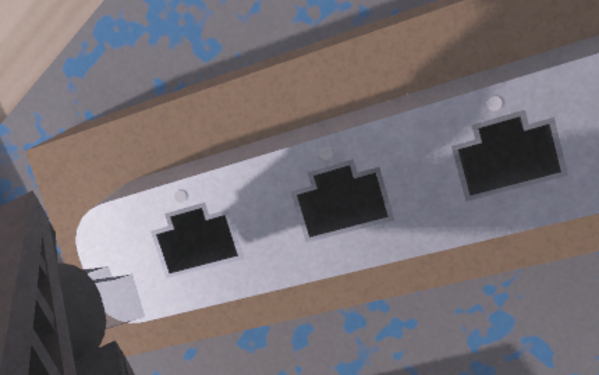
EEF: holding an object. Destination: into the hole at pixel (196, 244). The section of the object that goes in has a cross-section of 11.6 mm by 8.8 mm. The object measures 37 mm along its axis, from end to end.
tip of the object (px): [105, 306]
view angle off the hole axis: 19.8°
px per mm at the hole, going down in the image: 5.8
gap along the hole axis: 23.9 mm
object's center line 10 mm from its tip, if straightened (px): [84, 328]
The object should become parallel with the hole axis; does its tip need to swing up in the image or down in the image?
up
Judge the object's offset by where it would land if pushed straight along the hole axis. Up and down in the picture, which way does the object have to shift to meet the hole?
Up
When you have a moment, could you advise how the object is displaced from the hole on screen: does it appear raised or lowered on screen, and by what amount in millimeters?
Lowered, 3.8 mm
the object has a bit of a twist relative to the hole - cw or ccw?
ccw
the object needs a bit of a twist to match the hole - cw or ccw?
cw
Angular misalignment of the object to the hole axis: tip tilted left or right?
right
